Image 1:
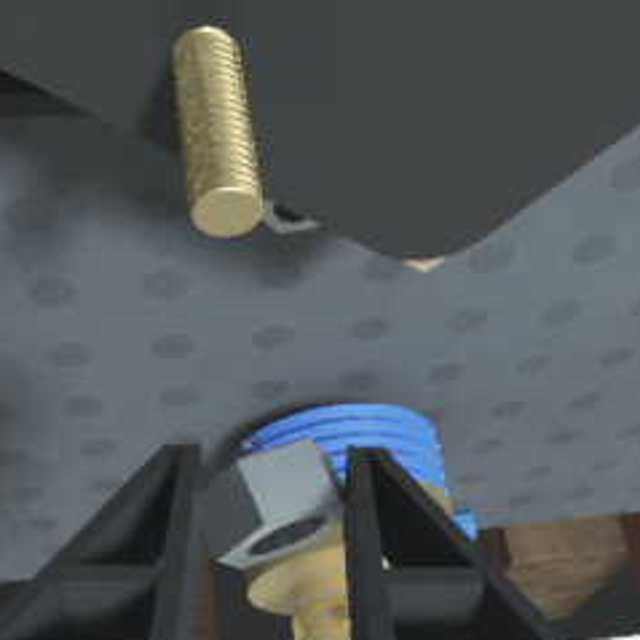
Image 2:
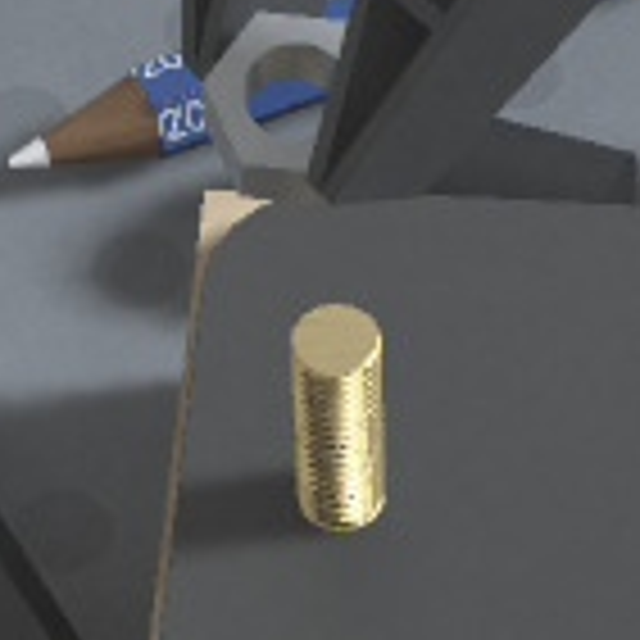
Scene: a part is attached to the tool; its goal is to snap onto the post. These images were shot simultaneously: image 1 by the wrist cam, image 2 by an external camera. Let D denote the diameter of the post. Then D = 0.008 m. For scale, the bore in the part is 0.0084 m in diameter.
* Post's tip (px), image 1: [227, 214]
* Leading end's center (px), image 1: [260, 473]
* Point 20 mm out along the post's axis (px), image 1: [250, 374]
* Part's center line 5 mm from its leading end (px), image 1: [280, 519]
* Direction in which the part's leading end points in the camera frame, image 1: [-0.40, -0.88, 0.26]
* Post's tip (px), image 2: [335, 338]
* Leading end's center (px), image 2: [293, 128]
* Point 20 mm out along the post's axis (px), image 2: [330, 188]
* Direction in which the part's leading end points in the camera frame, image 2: [-0.07, 0.24, 0.97]
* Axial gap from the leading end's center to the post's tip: 29.4 mm
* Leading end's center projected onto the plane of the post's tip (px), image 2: [303, 354]
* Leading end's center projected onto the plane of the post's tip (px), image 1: [226, 233]
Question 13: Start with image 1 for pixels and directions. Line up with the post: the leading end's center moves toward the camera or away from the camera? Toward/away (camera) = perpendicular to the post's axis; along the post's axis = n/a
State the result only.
Toward
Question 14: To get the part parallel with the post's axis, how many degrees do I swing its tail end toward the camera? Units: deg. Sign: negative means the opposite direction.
7
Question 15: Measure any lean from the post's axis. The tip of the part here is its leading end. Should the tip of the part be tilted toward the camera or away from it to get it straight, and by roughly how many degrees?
Away from the camera, 7°
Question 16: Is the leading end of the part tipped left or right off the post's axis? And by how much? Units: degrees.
15 deg left
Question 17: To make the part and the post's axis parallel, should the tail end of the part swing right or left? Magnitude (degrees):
15 deg left
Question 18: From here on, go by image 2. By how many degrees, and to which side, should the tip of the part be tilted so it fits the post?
4° to the right
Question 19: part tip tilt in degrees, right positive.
-4
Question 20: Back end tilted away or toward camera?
toward
